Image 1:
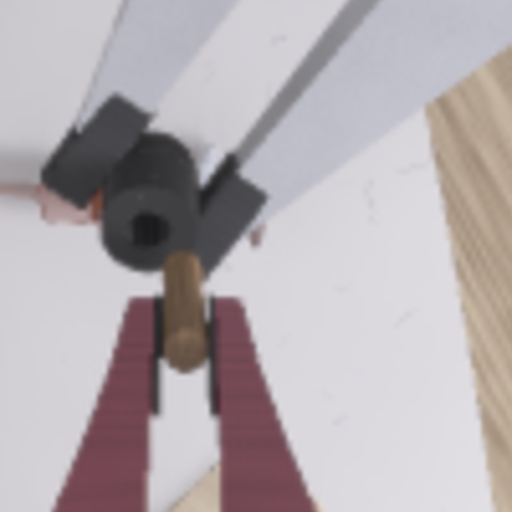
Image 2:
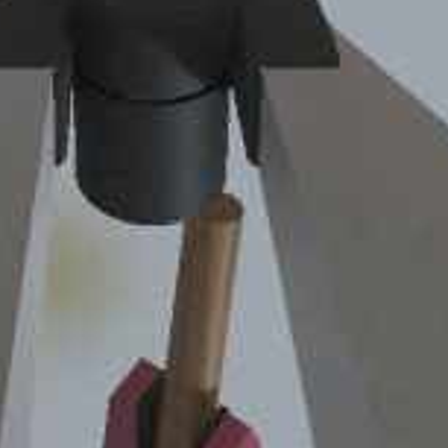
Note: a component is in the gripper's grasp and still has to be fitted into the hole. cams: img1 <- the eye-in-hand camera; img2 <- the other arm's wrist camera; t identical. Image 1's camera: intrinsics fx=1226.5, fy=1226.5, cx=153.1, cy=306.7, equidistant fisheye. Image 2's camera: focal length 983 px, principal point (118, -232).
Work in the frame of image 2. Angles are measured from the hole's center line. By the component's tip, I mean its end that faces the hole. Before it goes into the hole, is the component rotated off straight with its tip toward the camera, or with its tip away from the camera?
It's rotated with its tip away from the camera.

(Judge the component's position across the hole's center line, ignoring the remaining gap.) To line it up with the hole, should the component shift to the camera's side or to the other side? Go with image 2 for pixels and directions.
the camera's side

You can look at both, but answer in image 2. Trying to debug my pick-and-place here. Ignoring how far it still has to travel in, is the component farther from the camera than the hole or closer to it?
Farther

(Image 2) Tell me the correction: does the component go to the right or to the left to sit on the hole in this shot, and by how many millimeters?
To the left, 7.2 millimeters

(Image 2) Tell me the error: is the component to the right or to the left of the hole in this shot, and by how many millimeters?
To the right, 7.2 millimeters

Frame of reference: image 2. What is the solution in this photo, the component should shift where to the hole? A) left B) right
A

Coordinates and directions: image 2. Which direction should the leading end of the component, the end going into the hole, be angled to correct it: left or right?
left

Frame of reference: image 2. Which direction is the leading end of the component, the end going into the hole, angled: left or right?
right
